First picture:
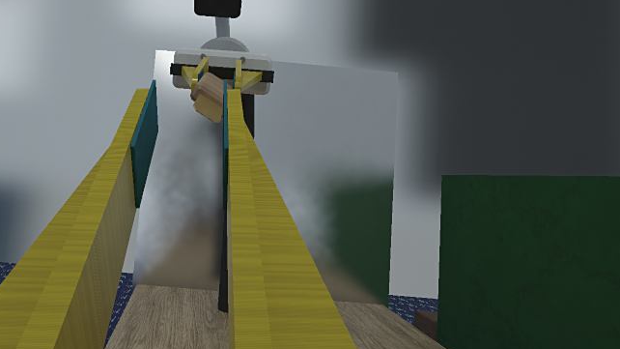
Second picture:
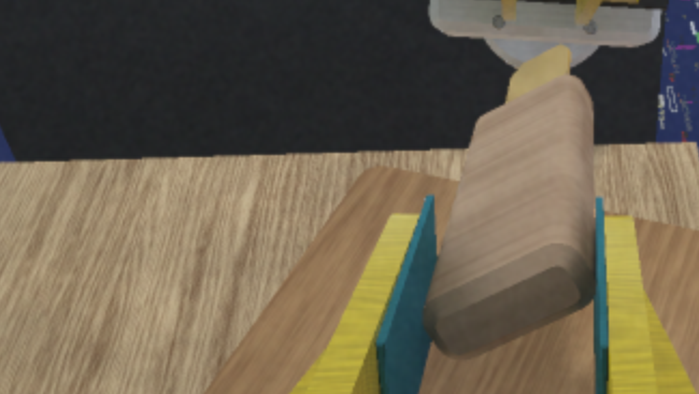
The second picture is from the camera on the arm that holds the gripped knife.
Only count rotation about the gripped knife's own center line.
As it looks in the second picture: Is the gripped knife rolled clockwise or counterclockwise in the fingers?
Counterclockwise
